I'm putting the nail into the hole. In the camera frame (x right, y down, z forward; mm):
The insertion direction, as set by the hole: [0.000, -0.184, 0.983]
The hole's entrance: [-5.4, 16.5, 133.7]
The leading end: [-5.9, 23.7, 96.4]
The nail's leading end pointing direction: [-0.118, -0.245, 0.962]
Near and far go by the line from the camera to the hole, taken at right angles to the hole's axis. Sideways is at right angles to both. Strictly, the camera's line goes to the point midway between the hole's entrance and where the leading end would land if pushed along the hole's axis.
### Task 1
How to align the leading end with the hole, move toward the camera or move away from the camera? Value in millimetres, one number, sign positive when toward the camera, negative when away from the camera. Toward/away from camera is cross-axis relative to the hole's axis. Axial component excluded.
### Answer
0.2

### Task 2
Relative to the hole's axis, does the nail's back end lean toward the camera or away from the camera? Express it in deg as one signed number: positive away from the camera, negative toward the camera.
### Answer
3

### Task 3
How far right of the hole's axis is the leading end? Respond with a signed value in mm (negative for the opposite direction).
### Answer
-0.4

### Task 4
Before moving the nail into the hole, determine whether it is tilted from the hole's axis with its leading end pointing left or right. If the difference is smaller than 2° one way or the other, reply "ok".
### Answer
left
